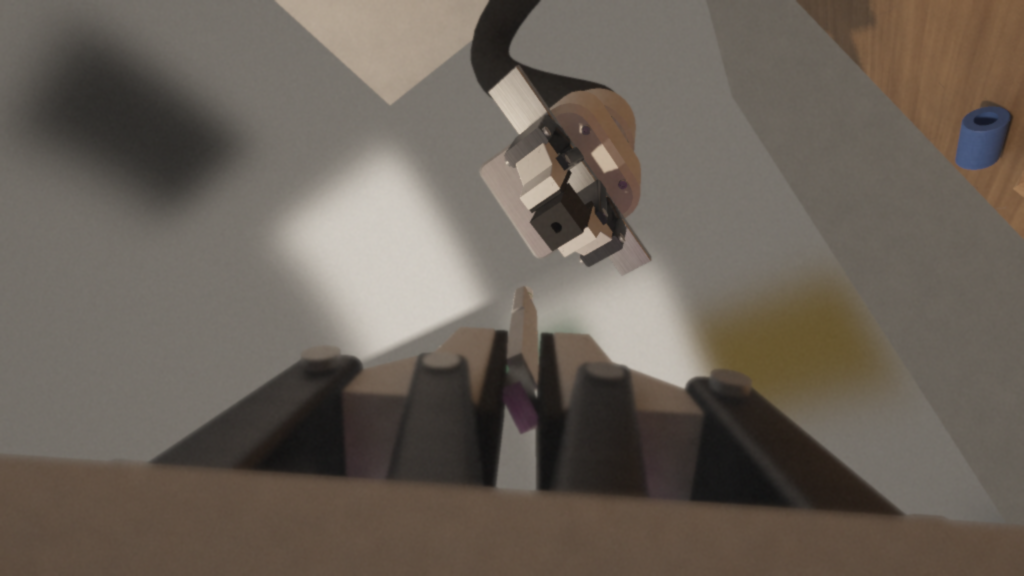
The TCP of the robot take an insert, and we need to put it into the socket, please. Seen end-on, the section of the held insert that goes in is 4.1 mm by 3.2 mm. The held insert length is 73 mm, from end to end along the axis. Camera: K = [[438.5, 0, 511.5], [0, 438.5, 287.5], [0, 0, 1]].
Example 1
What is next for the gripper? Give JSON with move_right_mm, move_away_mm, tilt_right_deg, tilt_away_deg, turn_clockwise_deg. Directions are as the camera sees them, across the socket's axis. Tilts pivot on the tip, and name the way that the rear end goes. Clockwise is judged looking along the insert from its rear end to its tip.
{"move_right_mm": 1.1, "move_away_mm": -1.6, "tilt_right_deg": -5, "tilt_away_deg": 21, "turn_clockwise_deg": -12}
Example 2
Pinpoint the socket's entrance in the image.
x=556, y=227
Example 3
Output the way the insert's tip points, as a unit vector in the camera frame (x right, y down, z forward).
[0.05, -0.24, 0.97]
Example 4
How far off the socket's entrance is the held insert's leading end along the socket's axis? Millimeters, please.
48.4 mm
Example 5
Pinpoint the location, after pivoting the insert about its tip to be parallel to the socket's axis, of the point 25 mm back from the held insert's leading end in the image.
x=506, y=341
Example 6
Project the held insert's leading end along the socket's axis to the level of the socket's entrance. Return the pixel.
x=552, y=230
